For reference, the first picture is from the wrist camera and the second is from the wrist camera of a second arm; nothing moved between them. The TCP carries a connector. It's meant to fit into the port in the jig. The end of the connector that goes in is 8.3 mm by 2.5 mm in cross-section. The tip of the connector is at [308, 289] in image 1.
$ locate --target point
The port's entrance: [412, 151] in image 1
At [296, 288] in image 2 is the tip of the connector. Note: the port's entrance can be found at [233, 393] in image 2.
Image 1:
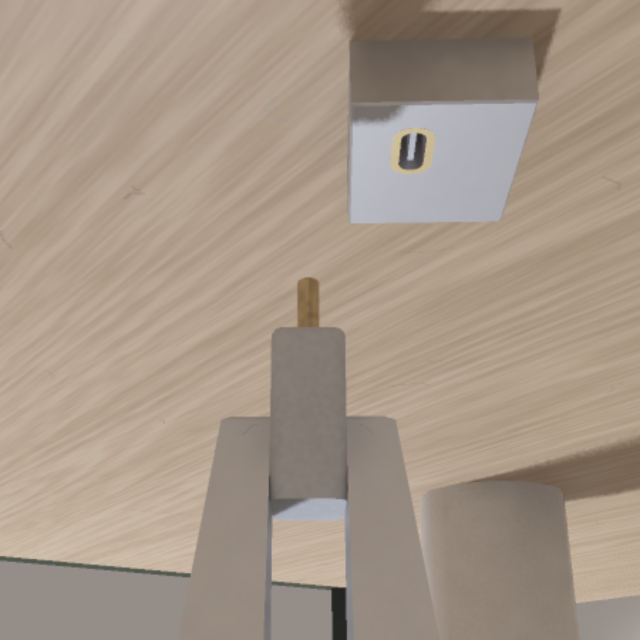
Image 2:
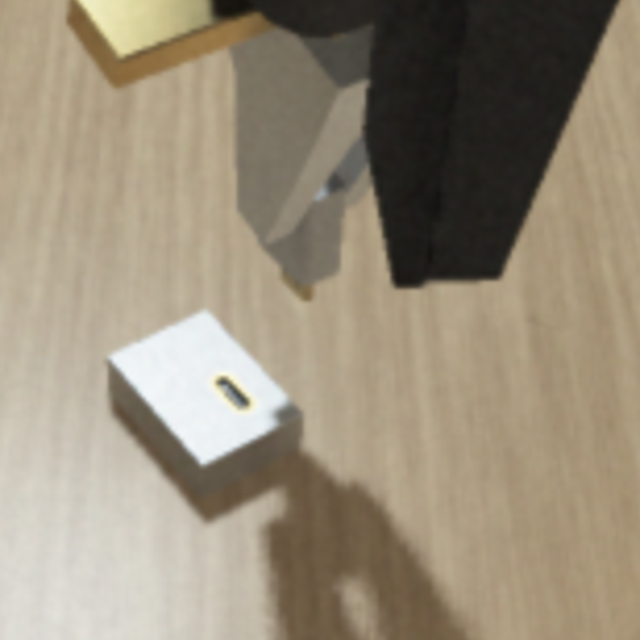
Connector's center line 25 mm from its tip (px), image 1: [308, 505]
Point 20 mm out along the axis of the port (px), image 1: [420, 300]
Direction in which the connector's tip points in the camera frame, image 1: [0.00, -0.92, 0.39]
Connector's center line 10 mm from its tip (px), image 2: [298, 243]
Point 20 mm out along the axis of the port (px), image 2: [237, 312]
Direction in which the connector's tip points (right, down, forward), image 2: [0.00, 0.71, 0.70]
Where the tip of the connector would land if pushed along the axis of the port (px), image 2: [290, 361]
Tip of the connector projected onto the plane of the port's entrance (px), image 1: [308, 155]
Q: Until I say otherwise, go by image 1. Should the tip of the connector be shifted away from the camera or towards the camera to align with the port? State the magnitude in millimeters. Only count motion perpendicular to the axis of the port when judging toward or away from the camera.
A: 0 mm
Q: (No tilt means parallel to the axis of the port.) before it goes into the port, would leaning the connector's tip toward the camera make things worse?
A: yes
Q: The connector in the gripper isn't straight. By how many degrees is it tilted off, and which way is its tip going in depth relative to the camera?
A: 2°, tip toward the camera
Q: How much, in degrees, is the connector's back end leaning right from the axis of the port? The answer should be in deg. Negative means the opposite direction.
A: 0
